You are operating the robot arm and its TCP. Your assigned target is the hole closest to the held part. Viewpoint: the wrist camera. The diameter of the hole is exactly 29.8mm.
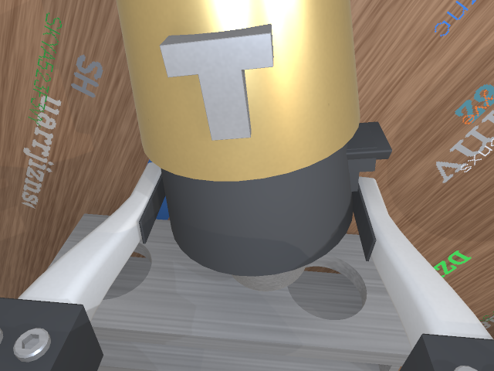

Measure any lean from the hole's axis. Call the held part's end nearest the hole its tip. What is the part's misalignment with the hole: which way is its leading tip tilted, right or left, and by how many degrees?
Right, 9 degrees
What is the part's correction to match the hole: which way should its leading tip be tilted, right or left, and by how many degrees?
Left, 9 degrees
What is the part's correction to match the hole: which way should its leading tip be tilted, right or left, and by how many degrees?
Left, 9 degrees
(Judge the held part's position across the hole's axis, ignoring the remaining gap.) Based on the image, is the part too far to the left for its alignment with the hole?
Yes
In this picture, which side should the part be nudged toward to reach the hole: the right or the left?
It should be nudged toward the right.
